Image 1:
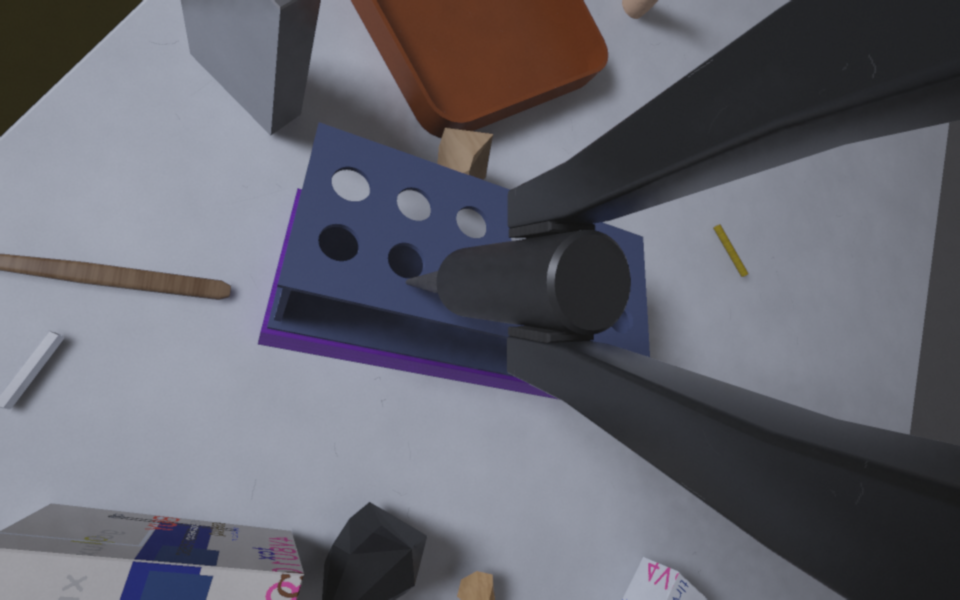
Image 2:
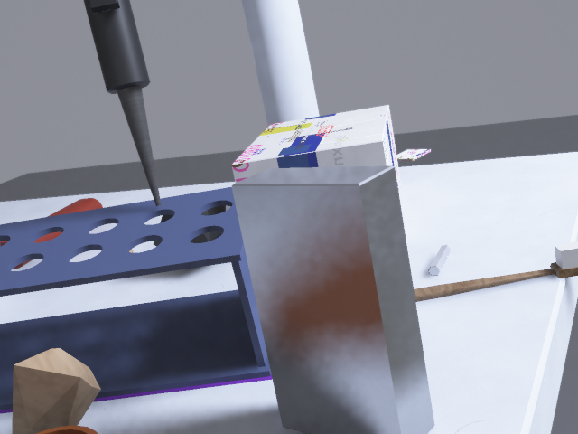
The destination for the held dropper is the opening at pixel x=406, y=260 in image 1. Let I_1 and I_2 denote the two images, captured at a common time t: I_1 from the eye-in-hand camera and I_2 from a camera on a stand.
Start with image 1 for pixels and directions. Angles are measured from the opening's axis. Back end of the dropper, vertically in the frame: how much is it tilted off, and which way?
20°, down
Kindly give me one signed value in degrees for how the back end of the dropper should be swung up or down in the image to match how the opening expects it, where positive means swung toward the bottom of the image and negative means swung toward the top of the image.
-20°
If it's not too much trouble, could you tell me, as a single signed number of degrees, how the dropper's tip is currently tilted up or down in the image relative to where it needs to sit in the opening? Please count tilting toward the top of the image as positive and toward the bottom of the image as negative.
+20°
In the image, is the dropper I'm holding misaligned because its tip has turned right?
No
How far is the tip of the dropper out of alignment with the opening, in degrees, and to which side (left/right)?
3 degrees, left
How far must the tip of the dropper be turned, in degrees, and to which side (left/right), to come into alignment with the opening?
3 degrees, right
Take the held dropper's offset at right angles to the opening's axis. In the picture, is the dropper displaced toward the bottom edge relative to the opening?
Yes
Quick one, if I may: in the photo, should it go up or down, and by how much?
Up, 9.8 mm
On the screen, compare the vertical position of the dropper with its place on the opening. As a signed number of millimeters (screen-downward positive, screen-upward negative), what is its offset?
+9.8 mm
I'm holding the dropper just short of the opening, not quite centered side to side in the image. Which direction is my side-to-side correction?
Leftward.
